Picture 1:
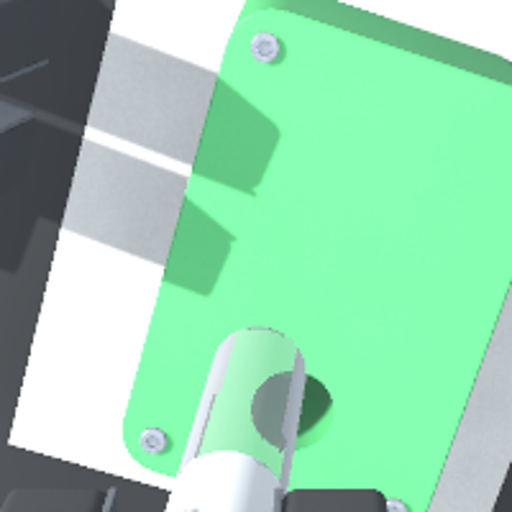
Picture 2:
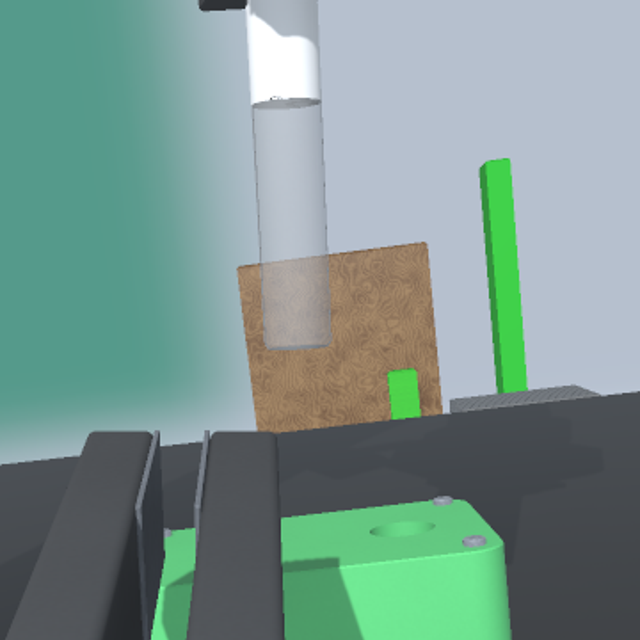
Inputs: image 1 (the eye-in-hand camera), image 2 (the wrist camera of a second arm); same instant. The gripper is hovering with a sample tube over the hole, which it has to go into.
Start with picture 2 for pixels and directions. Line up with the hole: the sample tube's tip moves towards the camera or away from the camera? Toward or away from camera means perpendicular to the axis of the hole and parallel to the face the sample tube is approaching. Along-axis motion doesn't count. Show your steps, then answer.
Picture 2: leading end at [298, 347], hole at [402, 528]
Picture 1: leading end at [259, 369], hole at [292, 411]
Let g be the gap along the axis, d the offset away from picture 2's camera, and s the offset to the right in picture 2
s ≈ -16.2 mm
In picture 2 it looks 35.6 mm out along the axis: 0.98 g + 0.22 d + 0.01 s = 35.6
In picture 1 it looks -4.6 mm across the axis (right is positive): 0.96 d - 0.29 s = -4.6
Solving: g = 38.7 mm, d = -9.7 mm
Answer: away
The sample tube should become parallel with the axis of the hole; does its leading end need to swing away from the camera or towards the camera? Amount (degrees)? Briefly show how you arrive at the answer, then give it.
If it were straight, the sample tube would be seen about 88° from end-on
It's seen about 86° from end-on
Its tail end leans 88 - 86 = 2° towards the camera, so its leading end points away from the camera
Answer: towards, 2°
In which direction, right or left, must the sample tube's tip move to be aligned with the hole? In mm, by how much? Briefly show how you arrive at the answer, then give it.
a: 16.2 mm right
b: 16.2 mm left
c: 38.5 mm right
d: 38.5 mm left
Leading end at [298, 347], hole at [402, 528]
Gap along the axis ≈ 38.8 mm
Pushed straight in, it lands at [321, 548]
Its miss has a component of 82.3 px left
Scale that way ≈ 5.08 px/mm
Offset = 82.3 / 5.08 = 16.2 mm
Answer: a
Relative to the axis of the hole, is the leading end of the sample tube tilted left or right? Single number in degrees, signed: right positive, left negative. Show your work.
Leading end at [298, 347]
50 mm back along its center line: [284, 61]
If it were straight, that would be at [265, 65]
The difference has a component of 19.4 px right
At about 5.65 px/mm, that's 19.4 / 5.65 = 3.4 mm
Its tail end leans asin(3.4 / 50) = 4° that way, so its leading end points left
Answer: -4
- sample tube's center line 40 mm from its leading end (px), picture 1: [230, 493]
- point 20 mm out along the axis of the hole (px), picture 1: [290, 453]
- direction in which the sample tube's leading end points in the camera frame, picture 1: [0.05, -0.48, 0.88]
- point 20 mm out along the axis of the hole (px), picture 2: [392, 430]
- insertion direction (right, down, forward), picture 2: [0.12, 0.97, 0.19]
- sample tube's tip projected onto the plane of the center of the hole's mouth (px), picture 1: [267, 295]
